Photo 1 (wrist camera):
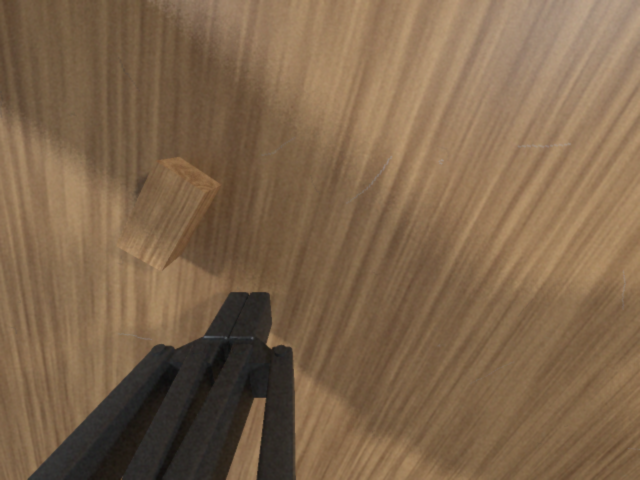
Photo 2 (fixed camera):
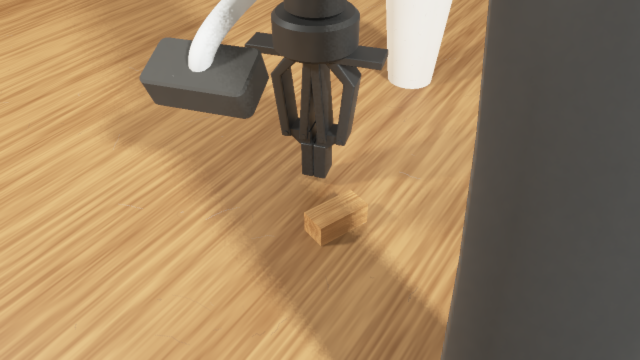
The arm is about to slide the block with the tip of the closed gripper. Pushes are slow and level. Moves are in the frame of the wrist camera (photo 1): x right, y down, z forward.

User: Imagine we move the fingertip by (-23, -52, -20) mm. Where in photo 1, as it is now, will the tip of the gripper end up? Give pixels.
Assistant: (188, 204)

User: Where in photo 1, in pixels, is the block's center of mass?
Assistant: (170, 214)

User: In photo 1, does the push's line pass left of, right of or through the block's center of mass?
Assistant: Right of it

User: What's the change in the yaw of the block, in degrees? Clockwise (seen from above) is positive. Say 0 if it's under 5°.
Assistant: -36
